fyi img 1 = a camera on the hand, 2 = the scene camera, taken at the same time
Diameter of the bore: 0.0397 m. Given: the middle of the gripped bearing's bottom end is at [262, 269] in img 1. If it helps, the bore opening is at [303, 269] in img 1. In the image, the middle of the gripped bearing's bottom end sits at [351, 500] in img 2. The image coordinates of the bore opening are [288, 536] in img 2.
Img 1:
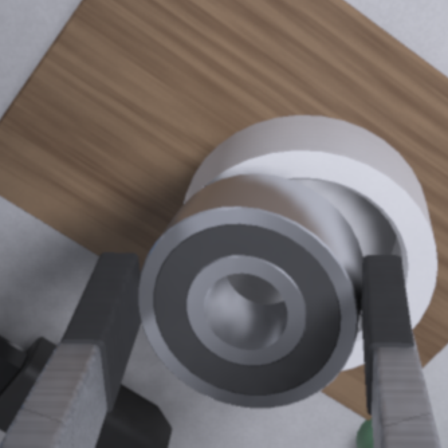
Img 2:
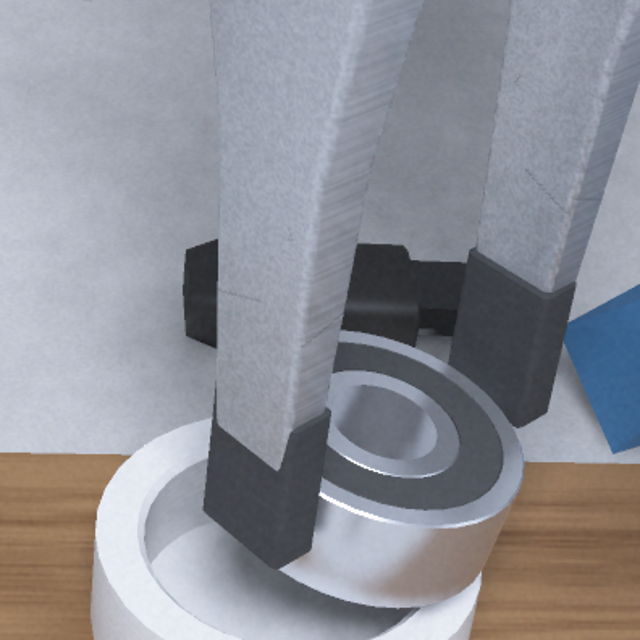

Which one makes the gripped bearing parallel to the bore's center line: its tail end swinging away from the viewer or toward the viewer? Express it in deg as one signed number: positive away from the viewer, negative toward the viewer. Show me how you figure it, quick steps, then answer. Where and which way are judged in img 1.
Leading end at [262, 269]
10 mm back along its center line: [251, 298]
If it were straight, that would be at [258, 304]
The difference has a component of 4.7 px toward the viewer
At about 4.6 px/mm, that's 4.7 / 4.6 = 1.0 mm
Its tail end leans asin(1.0 / 10) = 6° that way, so its leading end points away from the viewer
Final answer: +6
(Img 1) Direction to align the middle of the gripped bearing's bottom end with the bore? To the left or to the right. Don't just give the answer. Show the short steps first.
Leading end at [262, 269], bore at [303, 269]
Gap along the axis ≈ 5.4 mm
Pushed straight in, it lands at [265, 252]
Its miss has a component of 39.6 px to the left
Scale that way ≈ 5.05 px/mm
Offset = 39.6 / 5.05 = 7.8 mm
Final answer: Right
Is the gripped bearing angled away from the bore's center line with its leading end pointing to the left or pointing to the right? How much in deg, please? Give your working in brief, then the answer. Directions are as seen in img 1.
Leading end at [262, 269]
10 mm back along its center line: [251, 298]
If it were straight, that would be at [258, 304]
The difference has a component of 7.7 px to the left
At about 5.61 px/mm, that's 7.7 / 5.61 = 1.4 mm
Its tail end leans asin(1.4 / 10) = 8° that way, so its leading end points to the right
Final answer: 8 degrees right
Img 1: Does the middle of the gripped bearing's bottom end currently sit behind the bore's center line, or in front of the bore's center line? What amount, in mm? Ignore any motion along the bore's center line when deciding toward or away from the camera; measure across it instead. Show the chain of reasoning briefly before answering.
Img 1: leading end at [262, 269], bore at [303, 269]
Img 2: leading end at [351, 500], bore at [288, 536]
Let g be the gap along the axis, d the offset away from img 1's camera, and s the offset to the right in img 1
s ≈ -7.8 mm
In img 1 it looks 0.3 mm out along the axis: 0.59 g + 0.8 d + 0.03 s = 0.3
In img 2 it looks 7.9 mm across the axis (right is positive): -0.7 d - 0.72 s = 7.9
Solving: g = 5.3 mm, d = -3.3 mm
Final answer: 3.3 mm in front
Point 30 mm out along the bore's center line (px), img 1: [297, 383]
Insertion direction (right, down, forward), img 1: [0.01, -0.35, 0.94]
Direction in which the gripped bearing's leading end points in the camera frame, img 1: [0.14, -0.24, 0.96]
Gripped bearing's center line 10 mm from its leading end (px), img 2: [373, 446]
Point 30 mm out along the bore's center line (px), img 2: [312, 363]
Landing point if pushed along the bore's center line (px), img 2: [347, 530]
